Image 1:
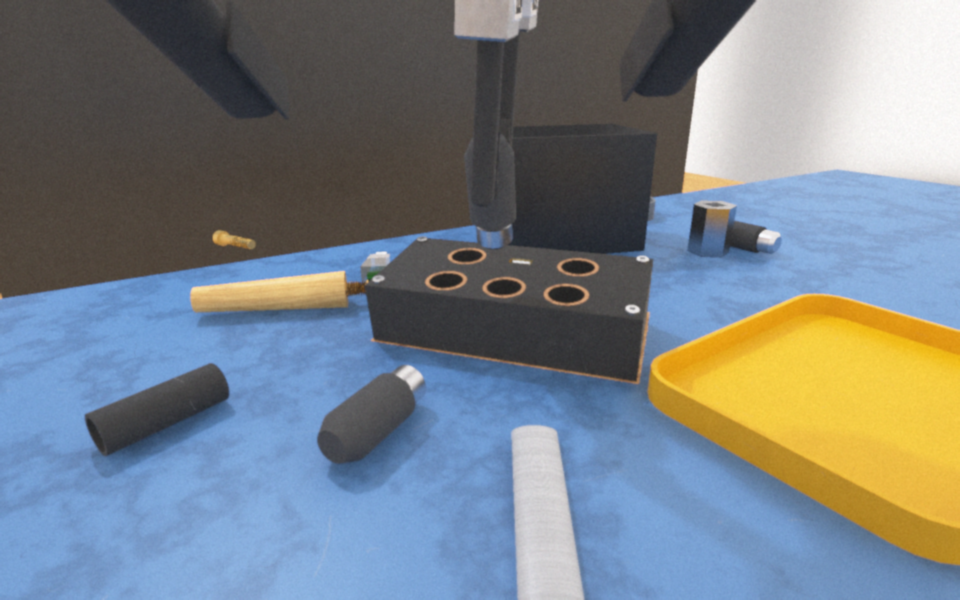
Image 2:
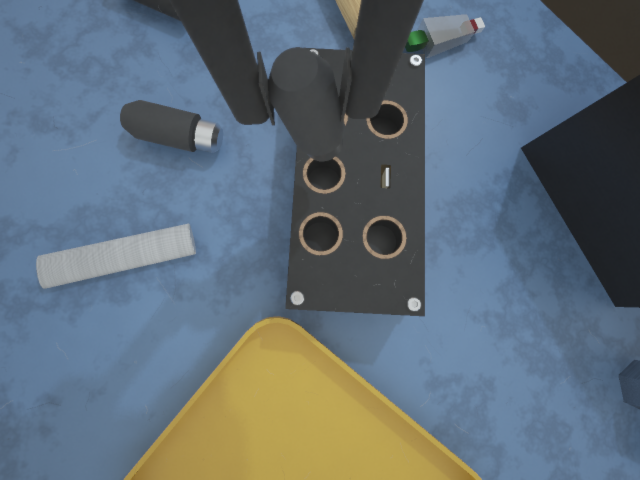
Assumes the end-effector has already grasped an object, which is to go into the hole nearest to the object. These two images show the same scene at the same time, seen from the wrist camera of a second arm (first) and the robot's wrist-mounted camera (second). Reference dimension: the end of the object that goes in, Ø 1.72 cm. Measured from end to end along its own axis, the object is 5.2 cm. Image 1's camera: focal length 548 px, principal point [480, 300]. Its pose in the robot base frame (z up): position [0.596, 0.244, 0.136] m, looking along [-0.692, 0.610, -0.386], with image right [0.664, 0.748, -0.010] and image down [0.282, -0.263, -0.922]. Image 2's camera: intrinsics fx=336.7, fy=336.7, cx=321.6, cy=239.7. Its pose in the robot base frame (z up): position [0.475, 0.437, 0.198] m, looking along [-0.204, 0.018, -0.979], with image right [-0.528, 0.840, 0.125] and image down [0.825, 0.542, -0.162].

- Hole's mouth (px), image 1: [504, 287]
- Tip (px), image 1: [494, 242]
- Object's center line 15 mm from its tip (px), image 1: [493, 215]
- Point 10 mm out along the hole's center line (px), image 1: [503, 269]
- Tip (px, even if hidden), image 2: [324, 144]
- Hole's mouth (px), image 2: [324, 173]
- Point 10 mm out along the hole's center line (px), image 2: [324, 165]
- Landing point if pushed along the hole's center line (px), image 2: [323, 166]
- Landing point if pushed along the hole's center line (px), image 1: [496, 286]
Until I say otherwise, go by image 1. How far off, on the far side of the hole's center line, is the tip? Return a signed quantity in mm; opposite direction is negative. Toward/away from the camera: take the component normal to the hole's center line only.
0.7
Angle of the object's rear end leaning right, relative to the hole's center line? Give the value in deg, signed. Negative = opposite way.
-1
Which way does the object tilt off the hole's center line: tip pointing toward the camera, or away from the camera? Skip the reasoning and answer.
Away
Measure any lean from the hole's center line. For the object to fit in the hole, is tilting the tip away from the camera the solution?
No
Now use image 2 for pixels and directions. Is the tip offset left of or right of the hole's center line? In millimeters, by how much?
0.5 mm left
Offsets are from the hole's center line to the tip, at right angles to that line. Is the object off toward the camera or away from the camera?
away from the camera
